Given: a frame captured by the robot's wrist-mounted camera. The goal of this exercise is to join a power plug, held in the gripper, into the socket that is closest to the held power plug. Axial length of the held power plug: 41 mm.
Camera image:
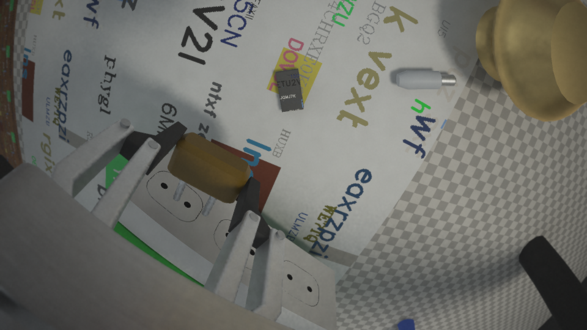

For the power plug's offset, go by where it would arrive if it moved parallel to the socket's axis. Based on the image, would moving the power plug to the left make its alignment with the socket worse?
No
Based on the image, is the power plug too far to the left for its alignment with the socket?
No
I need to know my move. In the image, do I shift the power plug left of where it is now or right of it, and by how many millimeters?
Left of it, 11 mm
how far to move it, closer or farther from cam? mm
farther, 10 mm
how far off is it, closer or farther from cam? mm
closer, 10 mm
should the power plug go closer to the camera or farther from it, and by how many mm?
farther from the camera, 10 mm
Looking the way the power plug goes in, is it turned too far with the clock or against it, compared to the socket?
Against it
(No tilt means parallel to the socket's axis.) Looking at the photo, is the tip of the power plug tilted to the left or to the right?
To the right.
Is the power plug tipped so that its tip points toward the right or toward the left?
Its tip points toward the right.
